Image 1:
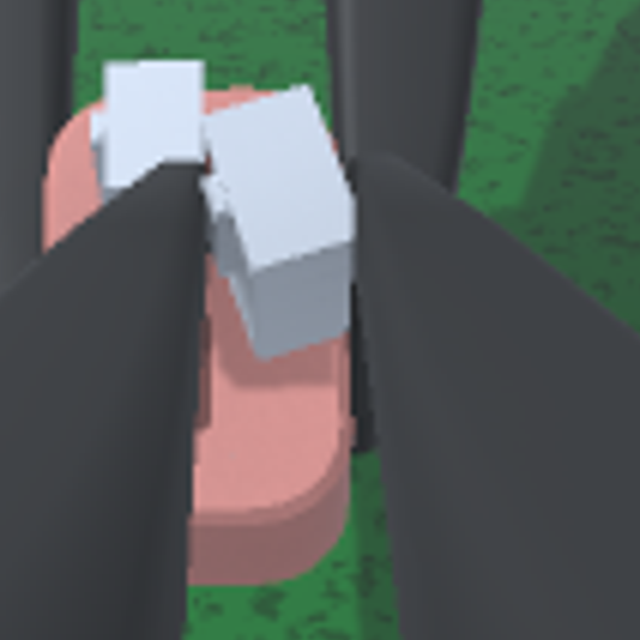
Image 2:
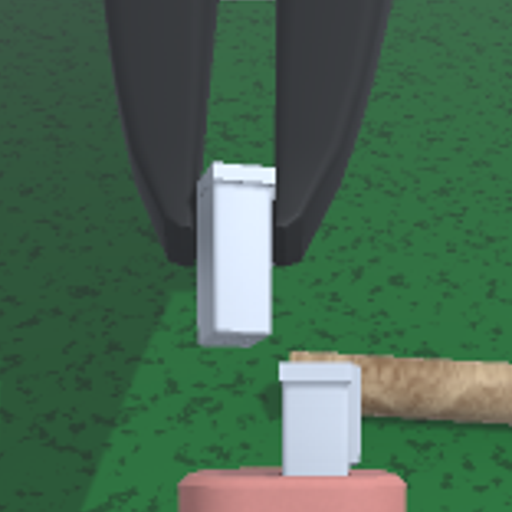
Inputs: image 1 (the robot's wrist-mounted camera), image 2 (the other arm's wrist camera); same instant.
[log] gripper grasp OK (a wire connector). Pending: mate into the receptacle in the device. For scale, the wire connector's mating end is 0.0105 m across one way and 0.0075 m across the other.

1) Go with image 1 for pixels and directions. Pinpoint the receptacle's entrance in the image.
(163, 371)
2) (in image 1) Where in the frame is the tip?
(282, 287)
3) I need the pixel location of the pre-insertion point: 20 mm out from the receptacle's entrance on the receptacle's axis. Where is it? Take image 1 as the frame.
(147, 262)
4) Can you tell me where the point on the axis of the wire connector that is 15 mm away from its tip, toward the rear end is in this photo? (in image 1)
(281, 208)
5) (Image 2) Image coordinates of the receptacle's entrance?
(312, 470)
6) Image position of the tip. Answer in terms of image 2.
(233, 340)
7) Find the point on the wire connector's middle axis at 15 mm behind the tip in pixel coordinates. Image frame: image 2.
(232, 223)
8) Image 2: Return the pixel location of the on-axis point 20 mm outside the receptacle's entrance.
(312, 314)
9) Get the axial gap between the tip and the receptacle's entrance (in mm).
16.8 mm
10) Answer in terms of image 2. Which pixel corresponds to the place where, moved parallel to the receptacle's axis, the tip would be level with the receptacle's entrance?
(234, 470)
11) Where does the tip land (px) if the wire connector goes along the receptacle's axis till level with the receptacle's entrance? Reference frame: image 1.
(285, 376)
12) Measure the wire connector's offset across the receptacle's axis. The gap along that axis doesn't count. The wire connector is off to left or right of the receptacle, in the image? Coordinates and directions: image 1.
Right
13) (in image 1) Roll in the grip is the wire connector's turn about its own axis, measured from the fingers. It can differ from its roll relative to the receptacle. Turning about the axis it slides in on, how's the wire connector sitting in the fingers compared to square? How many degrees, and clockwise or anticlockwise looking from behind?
17 degrees anticlockwise
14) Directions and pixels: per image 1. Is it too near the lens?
Yes
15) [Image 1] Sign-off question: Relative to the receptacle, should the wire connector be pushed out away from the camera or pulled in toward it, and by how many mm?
Out away from the camera, 1.5 mm
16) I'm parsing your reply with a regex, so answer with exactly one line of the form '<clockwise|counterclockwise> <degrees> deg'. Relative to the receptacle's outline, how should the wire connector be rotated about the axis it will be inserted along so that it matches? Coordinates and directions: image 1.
clockwise 17 deg
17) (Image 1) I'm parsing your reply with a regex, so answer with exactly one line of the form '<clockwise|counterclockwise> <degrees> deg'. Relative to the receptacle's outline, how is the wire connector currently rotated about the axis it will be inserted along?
counterclockwise 17 deg
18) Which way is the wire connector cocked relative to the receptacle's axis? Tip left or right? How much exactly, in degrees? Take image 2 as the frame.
0°
